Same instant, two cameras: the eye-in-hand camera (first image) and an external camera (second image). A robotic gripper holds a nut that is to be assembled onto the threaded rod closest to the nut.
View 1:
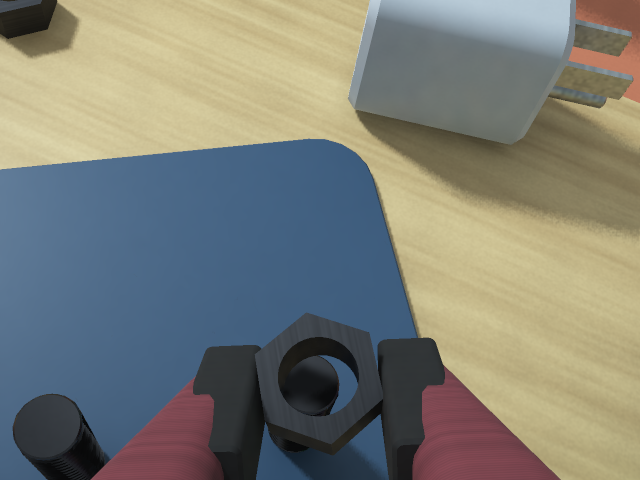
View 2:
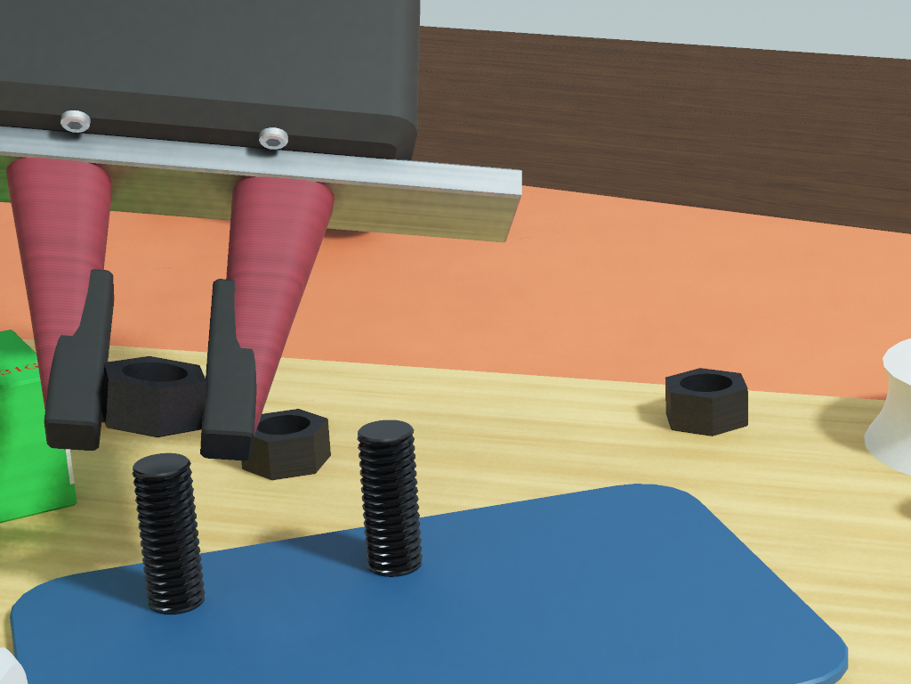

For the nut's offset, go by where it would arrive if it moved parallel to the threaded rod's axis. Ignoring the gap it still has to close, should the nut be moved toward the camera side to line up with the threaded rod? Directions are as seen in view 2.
Yes
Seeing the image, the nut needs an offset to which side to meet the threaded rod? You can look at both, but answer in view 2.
The right
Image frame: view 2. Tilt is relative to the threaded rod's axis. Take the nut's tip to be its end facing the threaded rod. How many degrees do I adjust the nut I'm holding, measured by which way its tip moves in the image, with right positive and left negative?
10°
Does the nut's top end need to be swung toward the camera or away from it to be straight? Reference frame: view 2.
The top end needs to be swung toward the camera.
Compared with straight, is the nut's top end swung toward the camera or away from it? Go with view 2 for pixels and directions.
The top end is swung away from the camera.
